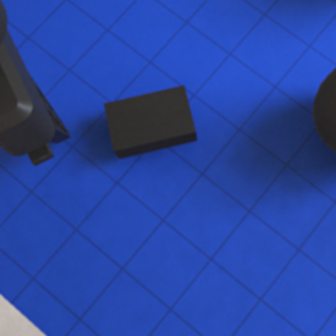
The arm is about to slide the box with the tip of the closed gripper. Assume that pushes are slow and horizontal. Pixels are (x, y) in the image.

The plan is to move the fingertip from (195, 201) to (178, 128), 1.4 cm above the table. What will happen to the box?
It slides, and turns counterclockwise by about 20° (seen from above).
